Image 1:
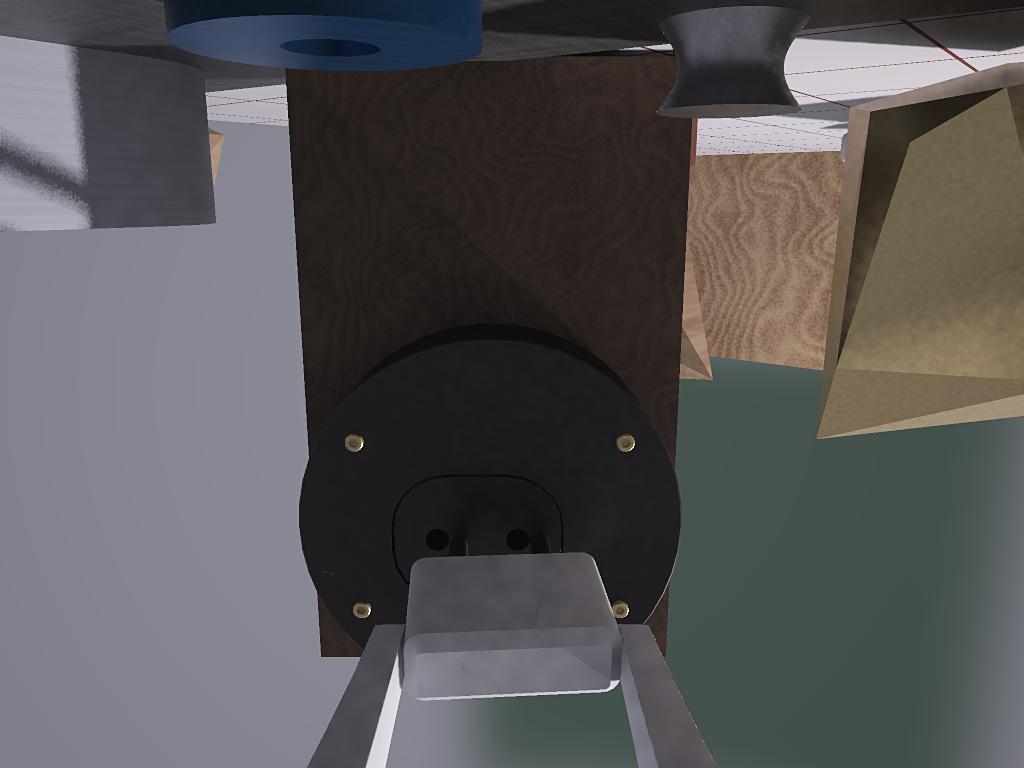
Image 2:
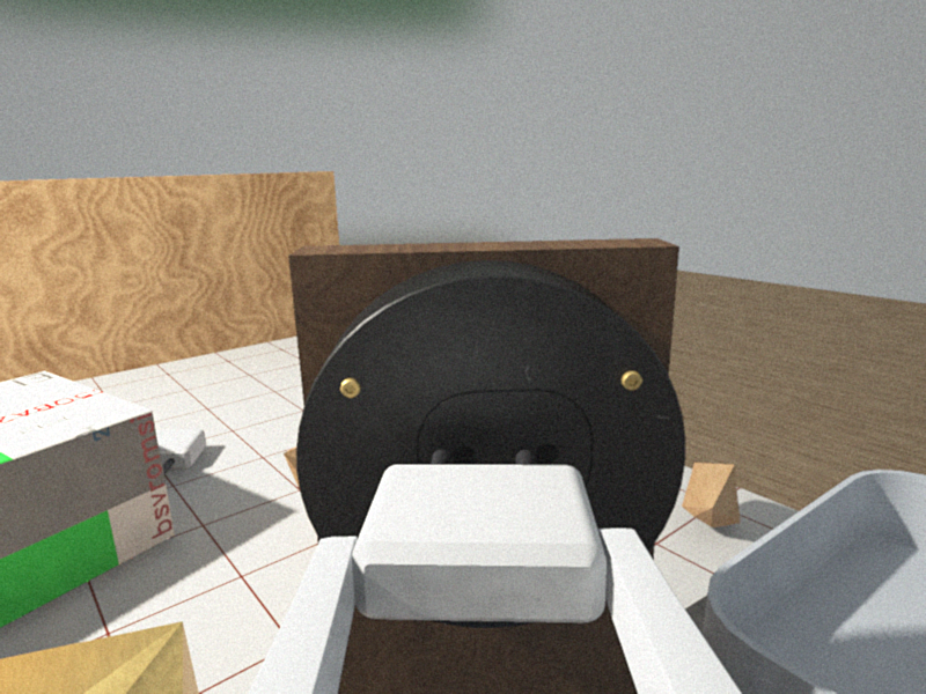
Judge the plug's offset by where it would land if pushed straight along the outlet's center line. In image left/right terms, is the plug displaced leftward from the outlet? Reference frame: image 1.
No

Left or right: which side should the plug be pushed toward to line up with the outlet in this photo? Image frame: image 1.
left

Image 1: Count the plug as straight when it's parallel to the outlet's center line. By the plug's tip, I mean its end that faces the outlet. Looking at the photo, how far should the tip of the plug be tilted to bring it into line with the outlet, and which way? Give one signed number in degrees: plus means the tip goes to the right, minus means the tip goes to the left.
4°

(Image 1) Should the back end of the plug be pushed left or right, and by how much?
Left, 4°

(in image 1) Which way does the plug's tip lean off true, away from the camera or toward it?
Toward
